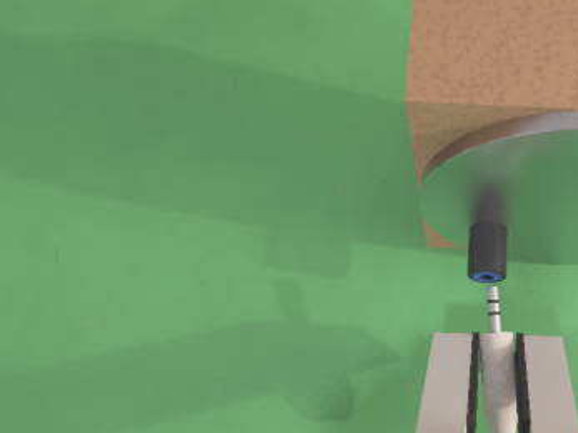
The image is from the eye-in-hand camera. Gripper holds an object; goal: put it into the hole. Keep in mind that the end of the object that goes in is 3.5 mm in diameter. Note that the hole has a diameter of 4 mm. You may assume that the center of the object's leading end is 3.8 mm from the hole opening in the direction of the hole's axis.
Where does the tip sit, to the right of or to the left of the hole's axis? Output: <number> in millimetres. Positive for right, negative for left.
+1.5
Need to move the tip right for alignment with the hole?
No
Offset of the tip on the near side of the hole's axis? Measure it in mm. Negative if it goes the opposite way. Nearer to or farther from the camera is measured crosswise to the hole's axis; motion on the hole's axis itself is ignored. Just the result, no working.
+3.4
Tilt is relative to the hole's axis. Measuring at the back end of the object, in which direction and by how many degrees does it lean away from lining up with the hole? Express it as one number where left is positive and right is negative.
-6°
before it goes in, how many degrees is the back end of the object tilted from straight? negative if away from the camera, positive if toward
-8°
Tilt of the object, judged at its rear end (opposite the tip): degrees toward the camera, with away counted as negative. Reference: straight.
-8°
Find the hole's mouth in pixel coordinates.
(486, 277)
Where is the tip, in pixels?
(491, 285)
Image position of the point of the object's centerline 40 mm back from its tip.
(502, 427)
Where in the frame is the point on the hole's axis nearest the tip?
(486, 289)
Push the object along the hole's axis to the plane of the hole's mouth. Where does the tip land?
(492, 273)
